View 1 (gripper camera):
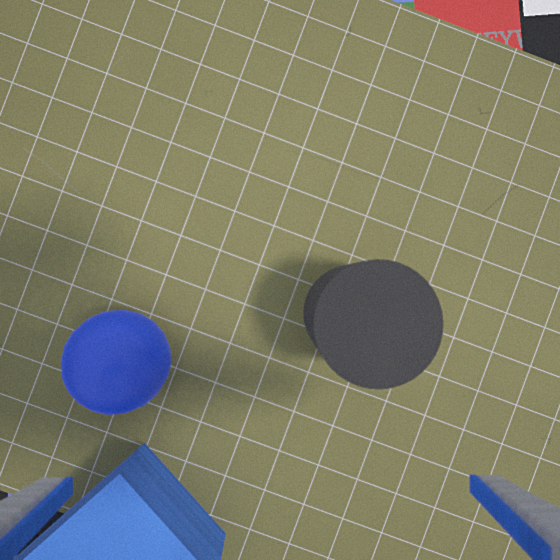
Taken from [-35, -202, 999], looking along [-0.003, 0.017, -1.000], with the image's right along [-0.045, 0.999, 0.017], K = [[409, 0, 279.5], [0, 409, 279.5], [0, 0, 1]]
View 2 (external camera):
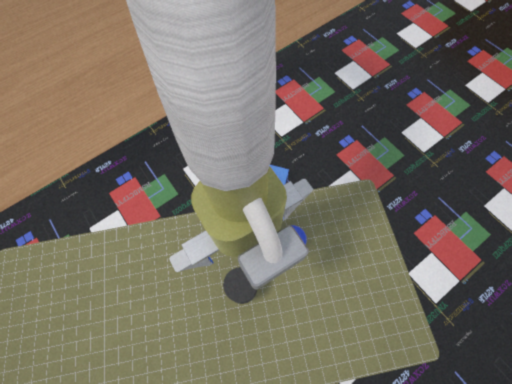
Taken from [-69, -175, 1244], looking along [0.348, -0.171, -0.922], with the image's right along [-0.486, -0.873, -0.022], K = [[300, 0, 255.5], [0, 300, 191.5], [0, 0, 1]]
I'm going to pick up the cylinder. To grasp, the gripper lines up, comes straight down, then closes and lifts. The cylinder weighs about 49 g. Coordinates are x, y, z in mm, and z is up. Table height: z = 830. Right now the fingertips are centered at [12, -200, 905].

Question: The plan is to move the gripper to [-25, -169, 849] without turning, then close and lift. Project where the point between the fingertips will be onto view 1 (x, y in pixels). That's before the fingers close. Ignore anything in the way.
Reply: [362, 314]

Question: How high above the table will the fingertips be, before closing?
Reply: 19 mm

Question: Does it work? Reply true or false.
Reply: true

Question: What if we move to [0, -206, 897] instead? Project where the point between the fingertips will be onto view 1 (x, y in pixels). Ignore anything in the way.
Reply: [250, 423]

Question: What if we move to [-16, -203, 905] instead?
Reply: [265, 364]
